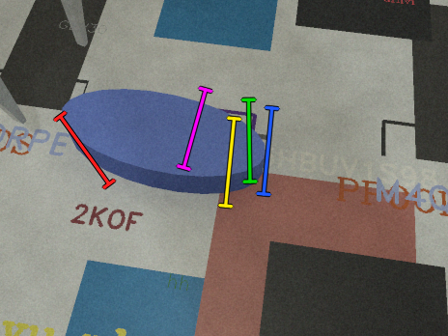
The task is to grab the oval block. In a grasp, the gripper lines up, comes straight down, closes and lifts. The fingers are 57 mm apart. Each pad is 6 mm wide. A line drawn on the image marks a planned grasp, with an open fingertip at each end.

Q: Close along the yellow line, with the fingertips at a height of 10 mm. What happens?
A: It's held firmly, and lifts cleanly.
